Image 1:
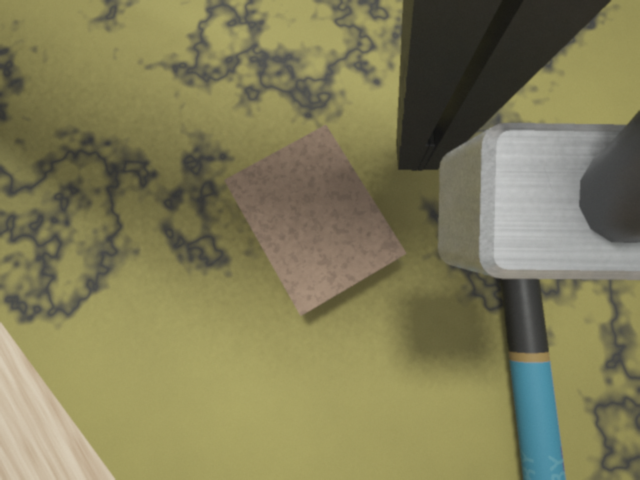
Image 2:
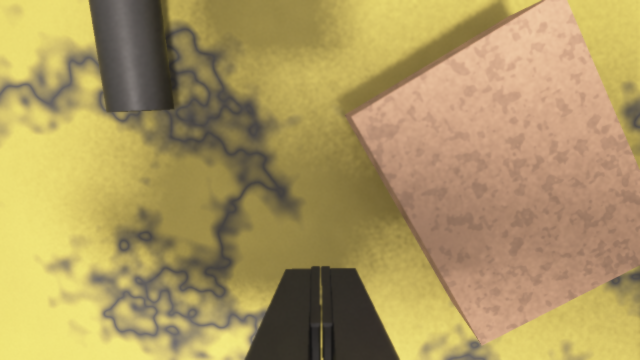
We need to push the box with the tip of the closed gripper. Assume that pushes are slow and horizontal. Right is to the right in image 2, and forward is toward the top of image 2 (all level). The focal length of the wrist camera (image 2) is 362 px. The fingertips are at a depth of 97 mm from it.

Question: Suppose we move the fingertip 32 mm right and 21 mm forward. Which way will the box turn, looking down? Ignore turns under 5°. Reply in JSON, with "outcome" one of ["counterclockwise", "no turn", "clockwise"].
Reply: {"outcome": "no turn"}
